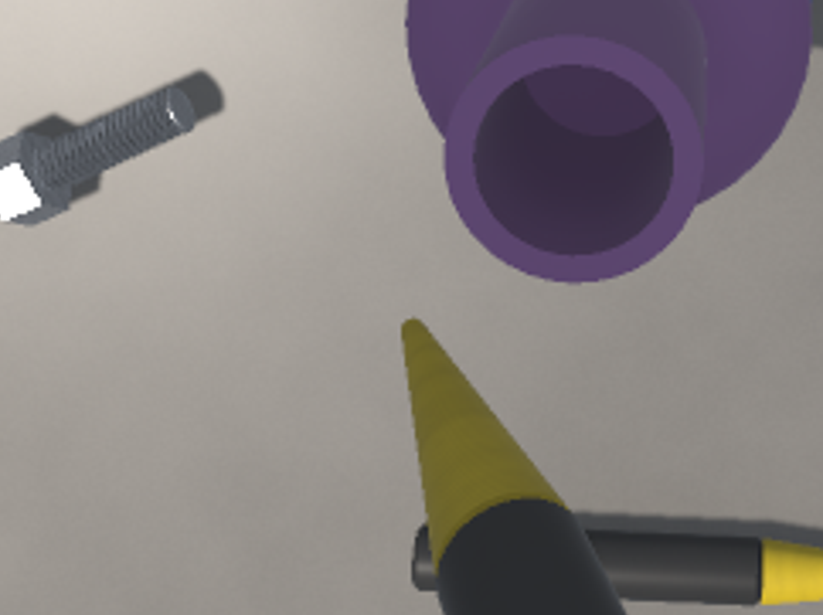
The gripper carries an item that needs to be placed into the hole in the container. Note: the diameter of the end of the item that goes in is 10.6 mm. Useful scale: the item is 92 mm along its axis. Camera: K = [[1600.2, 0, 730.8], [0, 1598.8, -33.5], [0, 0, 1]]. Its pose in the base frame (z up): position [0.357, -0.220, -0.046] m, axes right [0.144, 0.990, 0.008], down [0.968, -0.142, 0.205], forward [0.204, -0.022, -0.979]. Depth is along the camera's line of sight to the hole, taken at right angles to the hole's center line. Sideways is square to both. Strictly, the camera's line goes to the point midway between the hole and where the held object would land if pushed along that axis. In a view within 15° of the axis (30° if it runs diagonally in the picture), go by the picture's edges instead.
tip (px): [412, 329]
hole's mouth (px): [573, 161]
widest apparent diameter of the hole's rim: 201 px
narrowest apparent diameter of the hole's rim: 189 px
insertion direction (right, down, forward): [-0.01, -0.21, 0.98]
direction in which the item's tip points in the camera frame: [-0.37, -0.26, 0.89]
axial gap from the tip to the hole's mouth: 2.0 mm
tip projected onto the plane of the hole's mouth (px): [416, 319]

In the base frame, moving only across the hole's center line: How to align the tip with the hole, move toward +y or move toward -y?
+y

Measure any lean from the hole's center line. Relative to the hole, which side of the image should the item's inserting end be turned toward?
Right

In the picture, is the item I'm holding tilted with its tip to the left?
Yes

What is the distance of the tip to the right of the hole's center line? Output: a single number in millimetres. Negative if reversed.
-8.3

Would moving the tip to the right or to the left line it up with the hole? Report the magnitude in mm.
right, 8.3 mm

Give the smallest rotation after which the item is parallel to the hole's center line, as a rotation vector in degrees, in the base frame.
[21, -7, 0]

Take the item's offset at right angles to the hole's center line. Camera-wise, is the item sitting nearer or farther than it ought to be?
farther

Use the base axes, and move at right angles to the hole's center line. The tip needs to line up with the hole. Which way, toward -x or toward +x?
-x

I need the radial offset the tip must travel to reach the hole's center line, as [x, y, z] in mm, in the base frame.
[-12.8, 16.5, 0.0]
